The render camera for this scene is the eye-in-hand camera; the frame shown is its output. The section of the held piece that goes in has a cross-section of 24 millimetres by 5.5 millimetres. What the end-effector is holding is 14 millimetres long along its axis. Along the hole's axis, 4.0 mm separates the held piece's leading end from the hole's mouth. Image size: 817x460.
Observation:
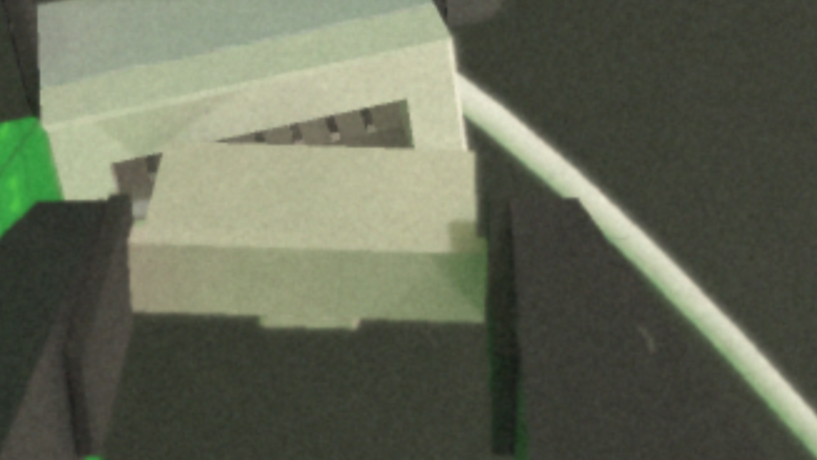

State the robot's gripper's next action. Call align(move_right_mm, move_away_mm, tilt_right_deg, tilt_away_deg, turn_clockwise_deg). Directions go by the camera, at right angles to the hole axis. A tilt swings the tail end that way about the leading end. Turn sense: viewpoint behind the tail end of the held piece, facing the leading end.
align(-3.9, -0.2, 13, 0, -9)
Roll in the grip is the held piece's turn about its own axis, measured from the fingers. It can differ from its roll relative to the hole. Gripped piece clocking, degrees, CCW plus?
-2.5°
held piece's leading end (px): (320, 173)
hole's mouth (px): (265, 161)
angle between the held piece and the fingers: 0.0°
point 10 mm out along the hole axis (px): (282, 225)
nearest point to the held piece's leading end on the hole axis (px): (272, 186)
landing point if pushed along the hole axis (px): (312, 149)
